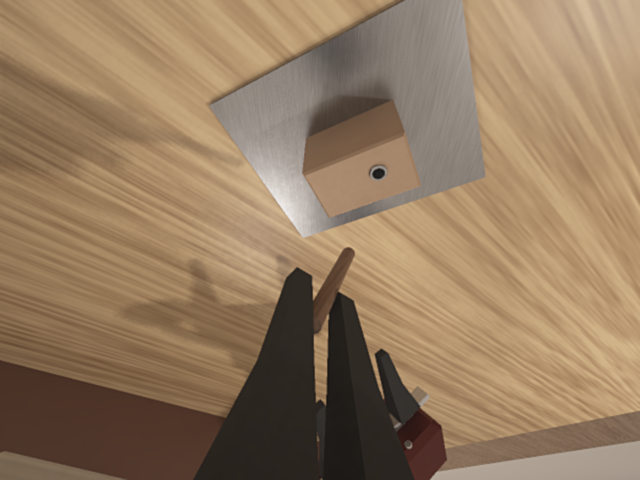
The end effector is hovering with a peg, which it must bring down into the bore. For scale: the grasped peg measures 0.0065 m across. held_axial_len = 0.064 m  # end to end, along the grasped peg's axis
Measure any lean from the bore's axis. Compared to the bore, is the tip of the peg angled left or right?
Right.
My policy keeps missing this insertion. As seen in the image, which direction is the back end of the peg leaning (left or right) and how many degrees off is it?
Left, 9 degrees
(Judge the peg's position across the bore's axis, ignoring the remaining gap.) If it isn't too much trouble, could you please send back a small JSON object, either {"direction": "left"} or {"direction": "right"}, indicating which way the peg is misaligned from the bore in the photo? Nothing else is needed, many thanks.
{"direction": "left"}
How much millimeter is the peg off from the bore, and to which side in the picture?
20 mm to the left
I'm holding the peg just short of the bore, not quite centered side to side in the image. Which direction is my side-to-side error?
Leftward.
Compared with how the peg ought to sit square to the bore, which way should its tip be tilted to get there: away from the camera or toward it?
Toward it
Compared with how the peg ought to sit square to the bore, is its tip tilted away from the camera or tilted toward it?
Away from the camera
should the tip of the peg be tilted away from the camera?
no
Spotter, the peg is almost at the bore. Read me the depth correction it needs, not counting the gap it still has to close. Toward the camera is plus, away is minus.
+20 mm
